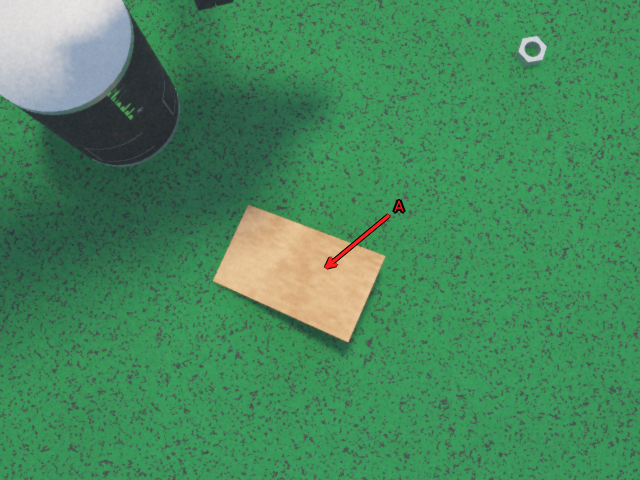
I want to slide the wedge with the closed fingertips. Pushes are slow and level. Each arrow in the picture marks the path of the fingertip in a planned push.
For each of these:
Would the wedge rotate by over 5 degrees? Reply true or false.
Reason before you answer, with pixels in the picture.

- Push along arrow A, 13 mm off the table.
Center of mass: (315, 278)
Path: (388, 215) to (326, 266)
Looking along the push, its line passes 1 mm right of the center of mass.
That leaves almost no lever to turn it.
Answer: false
